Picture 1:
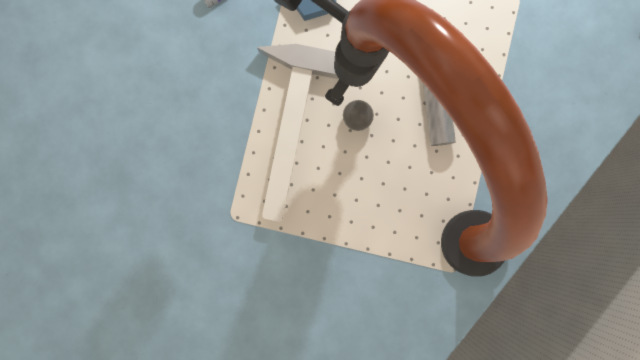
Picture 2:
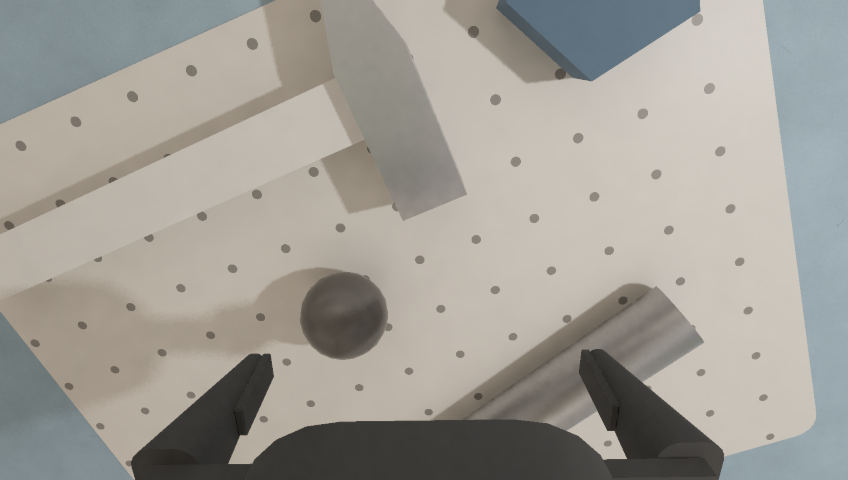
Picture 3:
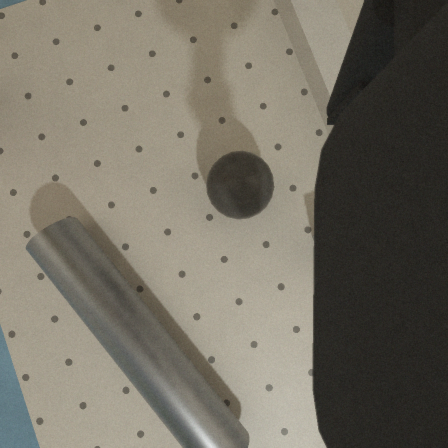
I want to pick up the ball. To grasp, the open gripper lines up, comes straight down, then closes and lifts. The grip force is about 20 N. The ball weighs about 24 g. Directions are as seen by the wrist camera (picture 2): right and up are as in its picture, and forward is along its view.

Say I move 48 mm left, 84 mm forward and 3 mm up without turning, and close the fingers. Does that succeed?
Yes

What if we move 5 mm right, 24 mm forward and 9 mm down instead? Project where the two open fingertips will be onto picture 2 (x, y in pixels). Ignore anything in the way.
(307, 371) and (573, 368)

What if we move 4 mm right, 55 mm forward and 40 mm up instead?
(323, 237) and (548, 234)

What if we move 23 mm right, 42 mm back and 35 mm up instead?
(317, 254) and (742, 249)
